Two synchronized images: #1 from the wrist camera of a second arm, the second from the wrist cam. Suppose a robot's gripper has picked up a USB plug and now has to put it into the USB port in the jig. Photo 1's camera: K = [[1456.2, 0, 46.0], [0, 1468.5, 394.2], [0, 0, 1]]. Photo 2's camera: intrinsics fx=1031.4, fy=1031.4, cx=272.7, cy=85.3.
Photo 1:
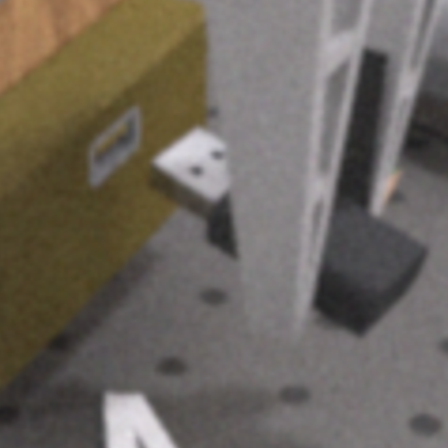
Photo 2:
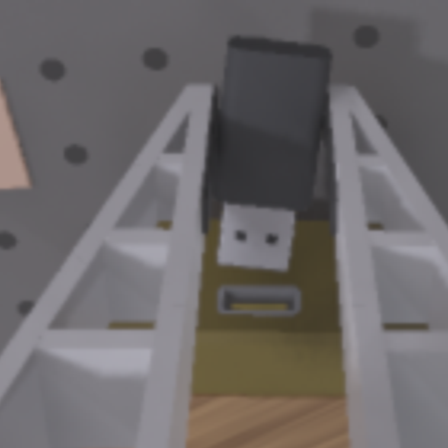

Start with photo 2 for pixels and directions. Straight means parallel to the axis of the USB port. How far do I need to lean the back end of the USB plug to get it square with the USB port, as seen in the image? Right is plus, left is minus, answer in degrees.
-6.7°
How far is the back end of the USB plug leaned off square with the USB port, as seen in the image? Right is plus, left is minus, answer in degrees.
6.7°
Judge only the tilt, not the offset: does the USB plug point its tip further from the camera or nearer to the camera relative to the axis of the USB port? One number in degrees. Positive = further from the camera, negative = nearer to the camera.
-14.5
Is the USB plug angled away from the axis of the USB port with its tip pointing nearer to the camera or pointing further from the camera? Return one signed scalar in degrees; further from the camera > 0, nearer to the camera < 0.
-14.5
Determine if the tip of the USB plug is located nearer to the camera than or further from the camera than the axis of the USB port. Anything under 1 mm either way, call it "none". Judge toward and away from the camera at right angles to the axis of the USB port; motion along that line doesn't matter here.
none
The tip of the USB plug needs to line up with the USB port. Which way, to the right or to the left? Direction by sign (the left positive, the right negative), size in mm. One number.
-1
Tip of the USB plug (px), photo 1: x=171, y=155
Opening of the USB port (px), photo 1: x=115, y=146
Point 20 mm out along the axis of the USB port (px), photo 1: x=236, y=177
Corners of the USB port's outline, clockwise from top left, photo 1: x=92, y=150, x=135, y=112, x=136, y=142, x=94, y=181
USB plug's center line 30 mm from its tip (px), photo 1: x=343, y=261
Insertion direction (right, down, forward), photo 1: [-0.85, -0.30, 0.44]
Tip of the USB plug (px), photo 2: x=252, y=262
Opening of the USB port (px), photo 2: x=258, y=300
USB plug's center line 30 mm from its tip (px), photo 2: x=273, y=96
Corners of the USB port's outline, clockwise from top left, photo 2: x=223, y=289, x=294, y=290, x=294, y=310, x=222, y=310
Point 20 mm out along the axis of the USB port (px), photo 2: x=259, y=210
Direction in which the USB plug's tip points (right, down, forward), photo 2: [-0.12, 0.95, 0.29]
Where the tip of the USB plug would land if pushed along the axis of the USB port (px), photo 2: x=252, y=300
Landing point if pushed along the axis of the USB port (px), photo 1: x=118, y=141
